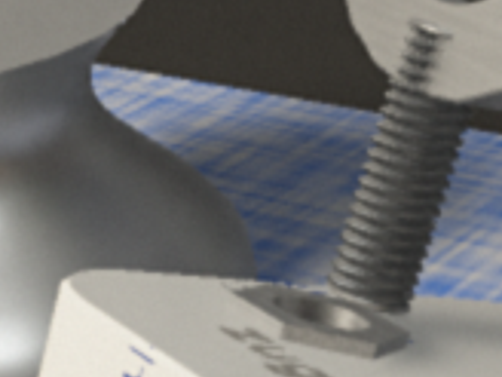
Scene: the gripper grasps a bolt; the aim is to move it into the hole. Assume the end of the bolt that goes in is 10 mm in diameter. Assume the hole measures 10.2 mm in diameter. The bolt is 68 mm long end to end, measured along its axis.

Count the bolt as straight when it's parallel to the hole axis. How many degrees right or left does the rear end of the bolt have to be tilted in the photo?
2.9° left.
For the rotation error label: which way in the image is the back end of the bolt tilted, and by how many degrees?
Right, 2.9°
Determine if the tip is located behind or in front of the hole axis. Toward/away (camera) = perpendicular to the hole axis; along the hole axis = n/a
Behind
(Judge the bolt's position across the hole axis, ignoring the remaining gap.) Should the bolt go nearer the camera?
Yes
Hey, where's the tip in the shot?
[367, 298]
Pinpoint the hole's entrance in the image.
[320, 312]
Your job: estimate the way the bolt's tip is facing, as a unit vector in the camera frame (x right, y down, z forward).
[-0.28, 0.94, 0.16]
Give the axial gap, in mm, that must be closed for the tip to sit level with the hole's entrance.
0.4 mm
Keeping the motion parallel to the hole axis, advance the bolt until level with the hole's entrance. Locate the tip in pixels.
[366, 301]
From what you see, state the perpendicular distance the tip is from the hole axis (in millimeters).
11.6
